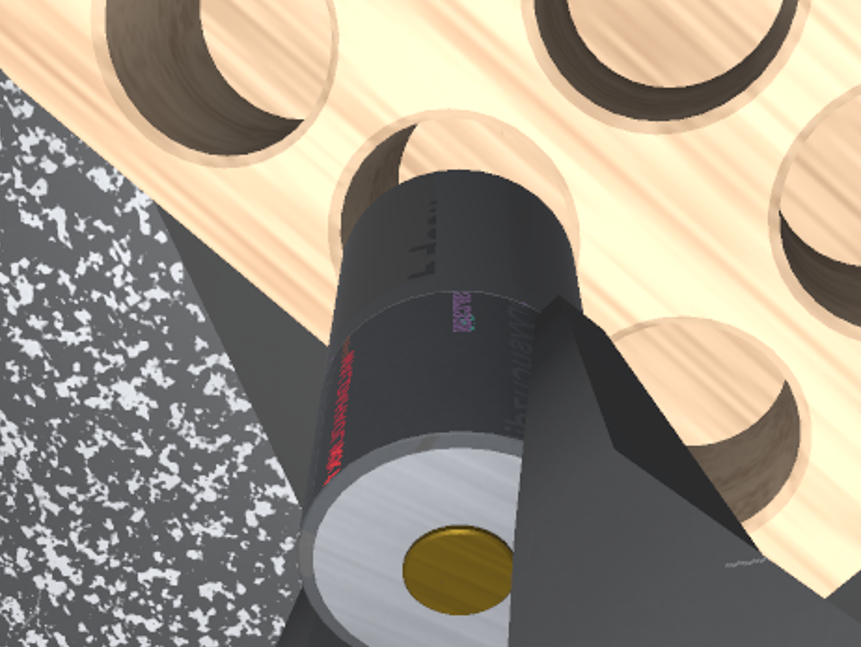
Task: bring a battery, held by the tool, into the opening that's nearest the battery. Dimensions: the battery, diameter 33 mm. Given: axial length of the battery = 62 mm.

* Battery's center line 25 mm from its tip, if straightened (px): (417, 332)

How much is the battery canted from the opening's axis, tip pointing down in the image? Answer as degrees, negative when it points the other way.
-12.6
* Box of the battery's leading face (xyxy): [341, 169, 574, 375]
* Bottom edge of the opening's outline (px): (450, 352)
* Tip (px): (457, 277)
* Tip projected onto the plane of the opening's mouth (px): (467, 264)
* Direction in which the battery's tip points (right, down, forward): [0.02, -0.58, 0.81]

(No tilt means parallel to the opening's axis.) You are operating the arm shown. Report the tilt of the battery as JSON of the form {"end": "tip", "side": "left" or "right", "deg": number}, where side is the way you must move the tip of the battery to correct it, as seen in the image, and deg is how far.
{"end": "tip", "side": "right", "deg": 11.4}

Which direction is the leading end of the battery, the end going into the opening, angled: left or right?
left
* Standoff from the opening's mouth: 7.3 mm
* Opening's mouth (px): (451, 240)

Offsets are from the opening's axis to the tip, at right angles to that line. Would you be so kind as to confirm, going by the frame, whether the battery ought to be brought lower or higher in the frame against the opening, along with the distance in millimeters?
Higher, 3.4 mm
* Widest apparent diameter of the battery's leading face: 233 px
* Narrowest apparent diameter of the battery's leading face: 206 px
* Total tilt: 17.1°
